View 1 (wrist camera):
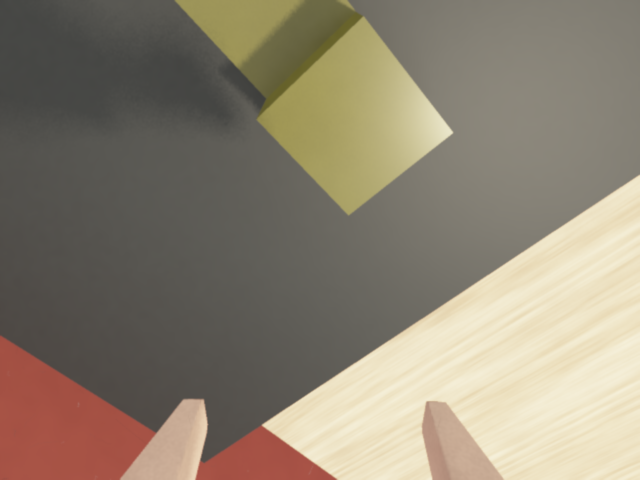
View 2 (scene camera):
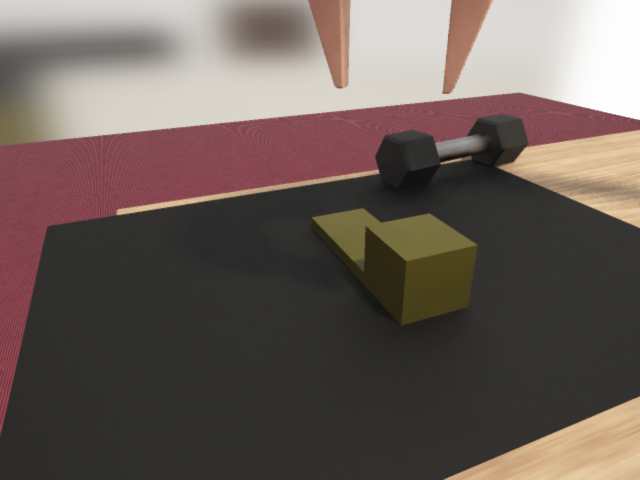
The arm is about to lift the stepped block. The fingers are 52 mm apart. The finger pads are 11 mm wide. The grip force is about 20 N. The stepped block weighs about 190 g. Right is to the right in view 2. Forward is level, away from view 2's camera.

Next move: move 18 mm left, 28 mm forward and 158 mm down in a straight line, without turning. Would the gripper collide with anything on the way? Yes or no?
Yes
